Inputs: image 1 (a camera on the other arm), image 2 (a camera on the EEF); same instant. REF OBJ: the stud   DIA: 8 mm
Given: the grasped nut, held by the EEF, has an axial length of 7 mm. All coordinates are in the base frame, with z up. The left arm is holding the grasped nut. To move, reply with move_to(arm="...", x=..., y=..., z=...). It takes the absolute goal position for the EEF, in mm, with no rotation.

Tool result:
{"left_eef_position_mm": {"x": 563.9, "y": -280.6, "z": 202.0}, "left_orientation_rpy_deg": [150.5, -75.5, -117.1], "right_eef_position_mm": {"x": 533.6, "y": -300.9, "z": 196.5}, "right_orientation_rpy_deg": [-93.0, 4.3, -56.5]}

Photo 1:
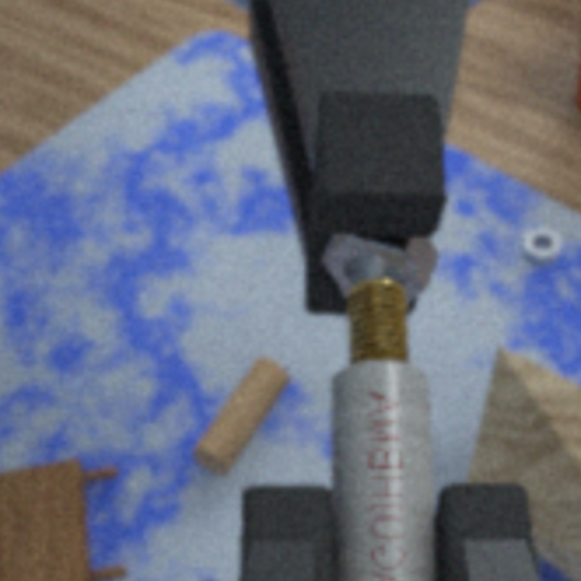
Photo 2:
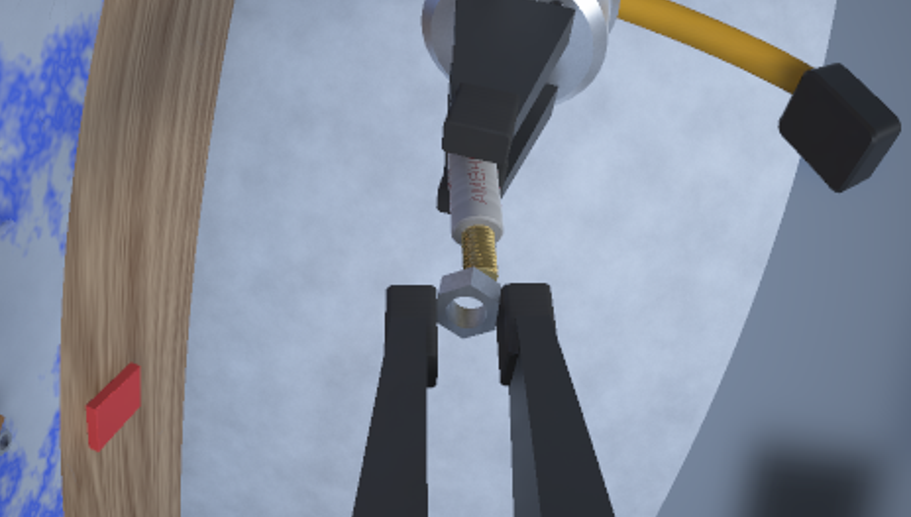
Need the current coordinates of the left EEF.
{"x": 563.9, "y": -280.6, "z": 202.0}
